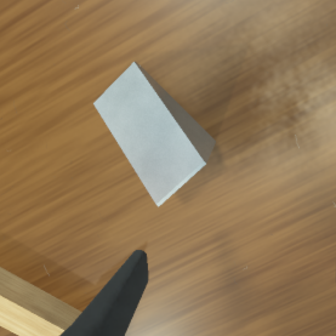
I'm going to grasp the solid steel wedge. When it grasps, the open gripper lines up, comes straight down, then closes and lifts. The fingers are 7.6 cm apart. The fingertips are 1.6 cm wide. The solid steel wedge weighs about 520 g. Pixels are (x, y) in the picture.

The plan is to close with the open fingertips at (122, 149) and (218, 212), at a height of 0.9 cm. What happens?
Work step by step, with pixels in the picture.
Way in: a finger hits the solid steel wedge at (120, 147).
Answer: A finger hits the solid steel wedge on the way in.
